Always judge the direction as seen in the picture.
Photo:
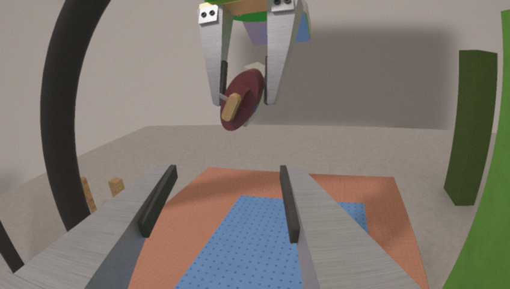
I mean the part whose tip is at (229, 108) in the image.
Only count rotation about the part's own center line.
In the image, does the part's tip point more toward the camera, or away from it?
Toward

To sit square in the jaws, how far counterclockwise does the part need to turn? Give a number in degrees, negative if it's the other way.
+31

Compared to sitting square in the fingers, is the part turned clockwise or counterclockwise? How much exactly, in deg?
31 deg clockwise
